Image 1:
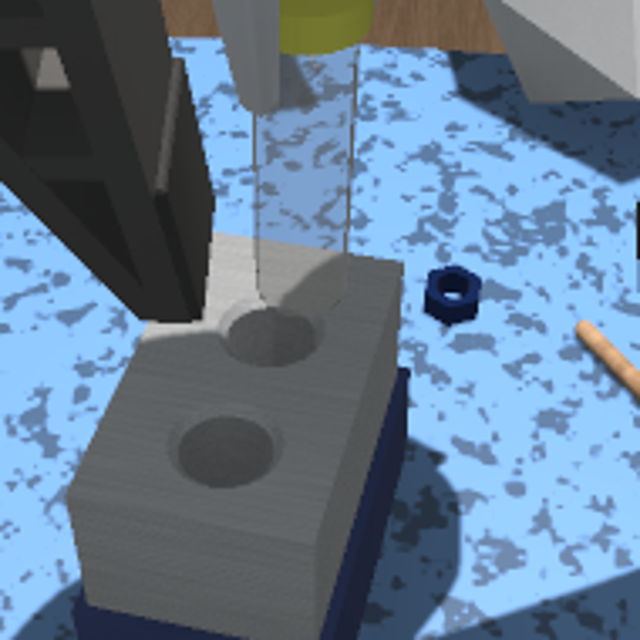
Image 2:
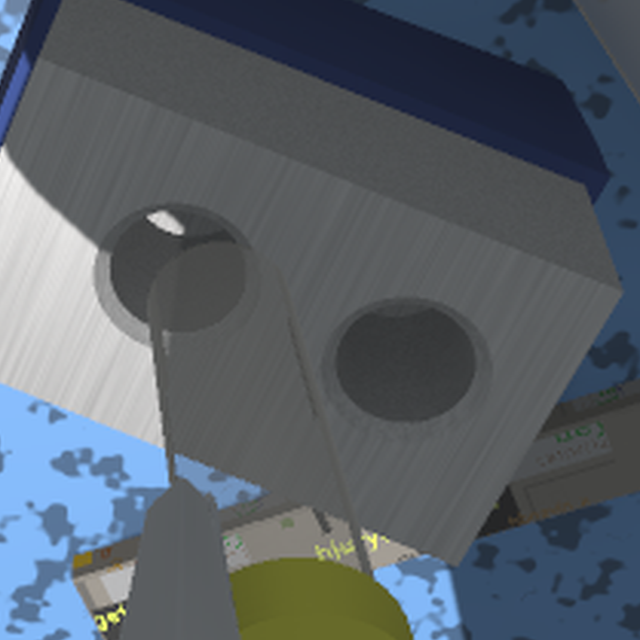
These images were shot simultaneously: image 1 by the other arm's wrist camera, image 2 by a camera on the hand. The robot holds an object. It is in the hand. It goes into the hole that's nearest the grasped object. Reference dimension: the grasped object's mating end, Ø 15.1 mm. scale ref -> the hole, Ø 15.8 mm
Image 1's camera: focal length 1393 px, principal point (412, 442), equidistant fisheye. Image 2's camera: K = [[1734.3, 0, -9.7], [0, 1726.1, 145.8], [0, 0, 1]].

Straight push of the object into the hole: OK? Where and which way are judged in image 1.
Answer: No. Swing the object's tail end 8 deg away from the camera, pivoting on its leading end. Move the object 5.2 mm left and 4.7 mm away from the camera. Then guide it straight in.
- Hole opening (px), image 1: (271, 329)
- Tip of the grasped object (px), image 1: (301, 286)
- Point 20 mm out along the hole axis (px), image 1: (269, 241)
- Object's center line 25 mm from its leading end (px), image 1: (302, 179)
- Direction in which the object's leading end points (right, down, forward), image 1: [-0.07, 0.57, 0.82]
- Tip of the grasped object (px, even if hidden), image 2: (218, 301)
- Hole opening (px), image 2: (176, 279)
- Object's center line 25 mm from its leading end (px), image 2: (244, 428)
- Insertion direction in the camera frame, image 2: [0.17, -0.38, 0.91]
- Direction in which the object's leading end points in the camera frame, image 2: [0.02, -0.39, 0.92]
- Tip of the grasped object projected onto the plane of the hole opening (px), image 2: (223, 244)
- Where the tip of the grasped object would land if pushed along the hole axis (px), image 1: (301, 347)
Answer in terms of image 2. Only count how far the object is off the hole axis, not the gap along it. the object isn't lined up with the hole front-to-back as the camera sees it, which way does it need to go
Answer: back, away from the camera
